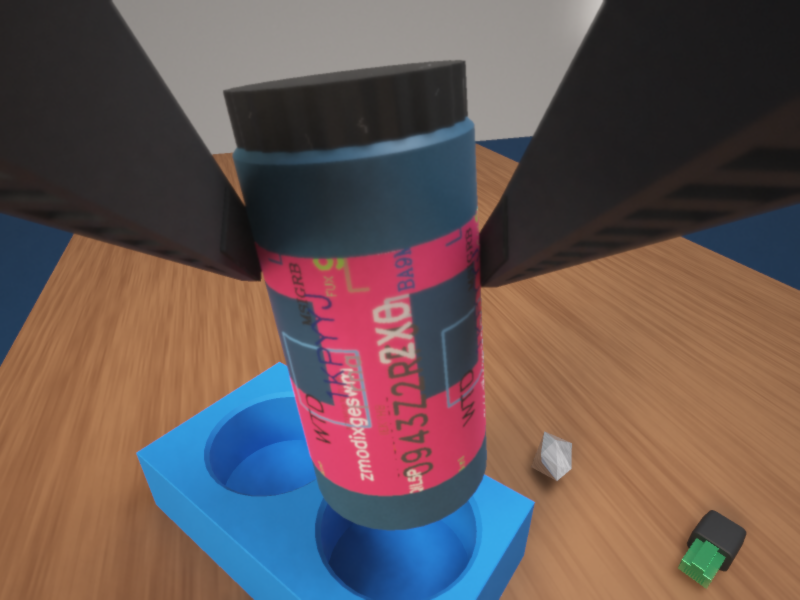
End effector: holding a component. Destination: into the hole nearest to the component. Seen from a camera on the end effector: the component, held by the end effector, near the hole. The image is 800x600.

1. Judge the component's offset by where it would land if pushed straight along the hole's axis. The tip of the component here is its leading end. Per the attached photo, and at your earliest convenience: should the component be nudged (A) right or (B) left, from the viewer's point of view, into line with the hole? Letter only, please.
B

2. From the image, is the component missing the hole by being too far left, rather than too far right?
No

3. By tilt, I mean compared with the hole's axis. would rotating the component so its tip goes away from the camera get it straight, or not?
yes

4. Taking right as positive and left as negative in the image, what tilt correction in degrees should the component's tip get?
-6°

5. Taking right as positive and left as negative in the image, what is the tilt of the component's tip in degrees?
6°

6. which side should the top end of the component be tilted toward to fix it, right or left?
right

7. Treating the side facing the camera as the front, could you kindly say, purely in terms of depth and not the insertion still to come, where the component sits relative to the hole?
In front of it
